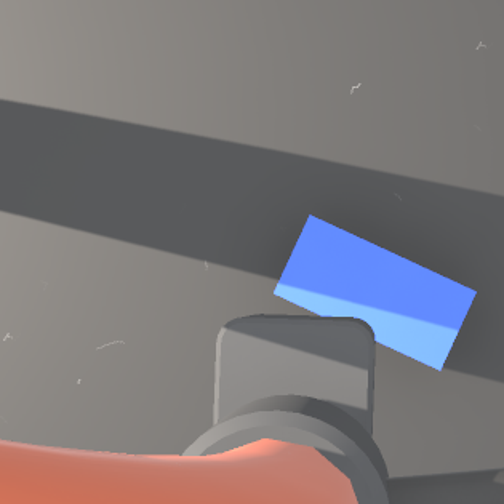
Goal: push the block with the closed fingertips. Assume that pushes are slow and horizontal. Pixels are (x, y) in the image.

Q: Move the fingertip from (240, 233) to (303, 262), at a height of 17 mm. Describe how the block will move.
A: It slides along with almost no turn.
